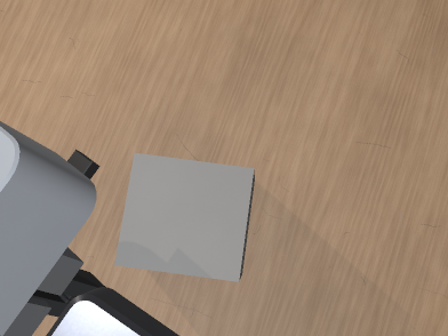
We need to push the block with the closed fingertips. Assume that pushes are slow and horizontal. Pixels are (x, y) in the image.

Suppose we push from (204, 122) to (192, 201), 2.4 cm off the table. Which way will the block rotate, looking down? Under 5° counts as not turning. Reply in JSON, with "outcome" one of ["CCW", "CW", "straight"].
{"outcome": "straight"}
